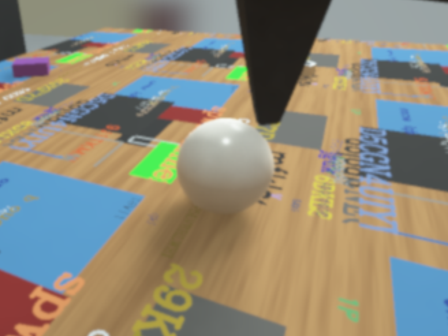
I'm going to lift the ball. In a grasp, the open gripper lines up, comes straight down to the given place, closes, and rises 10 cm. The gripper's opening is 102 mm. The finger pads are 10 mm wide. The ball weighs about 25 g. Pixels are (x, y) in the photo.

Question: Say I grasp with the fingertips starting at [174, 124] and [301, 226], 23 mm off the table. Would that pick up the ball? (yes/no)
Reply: yes
